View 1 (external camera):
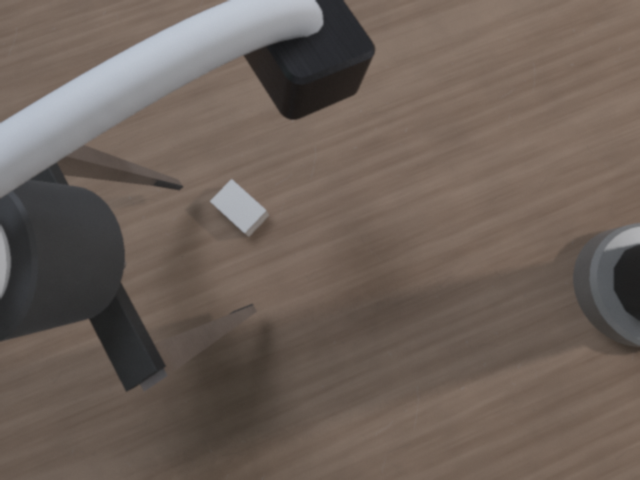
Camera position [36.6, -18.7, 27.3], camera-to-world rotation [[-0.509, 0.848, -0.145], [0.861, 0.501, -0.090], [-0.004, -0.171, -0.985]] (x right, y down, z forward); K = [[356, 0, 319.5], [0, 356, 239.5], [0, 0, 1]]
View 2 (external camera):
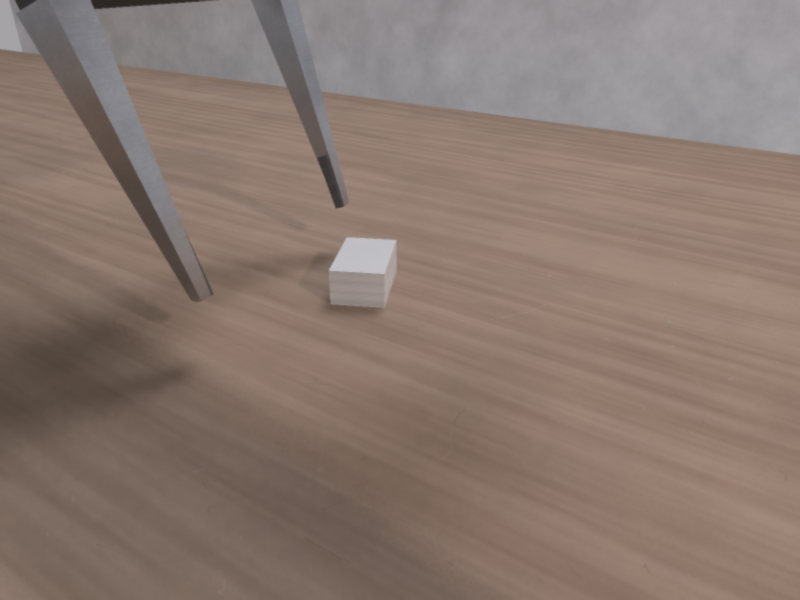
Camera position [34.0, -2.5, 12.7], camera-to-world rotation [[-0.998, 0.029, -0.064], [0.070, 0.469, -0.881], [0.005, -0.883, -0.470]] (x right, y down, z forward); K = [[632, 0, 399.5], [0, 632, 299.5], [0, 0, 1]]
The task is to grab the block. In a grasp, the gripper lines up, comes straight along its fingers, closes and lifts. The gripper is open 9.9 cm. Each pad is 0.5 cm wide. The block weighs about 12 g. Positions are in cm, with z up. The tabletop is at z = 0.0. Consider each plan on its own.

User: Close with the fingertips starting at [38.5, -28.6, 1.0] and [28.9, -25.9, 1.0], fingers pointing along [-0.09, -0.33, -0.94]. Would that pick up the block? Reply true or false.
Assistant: true

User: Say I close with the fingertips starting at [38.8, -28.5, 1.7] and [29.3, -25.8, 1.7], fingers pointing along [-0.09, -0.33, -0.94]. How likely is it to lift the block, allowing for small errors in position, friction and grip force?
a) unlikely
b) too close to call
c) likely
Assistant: b

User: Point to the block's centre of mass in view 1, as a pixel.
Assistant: [240, 208]
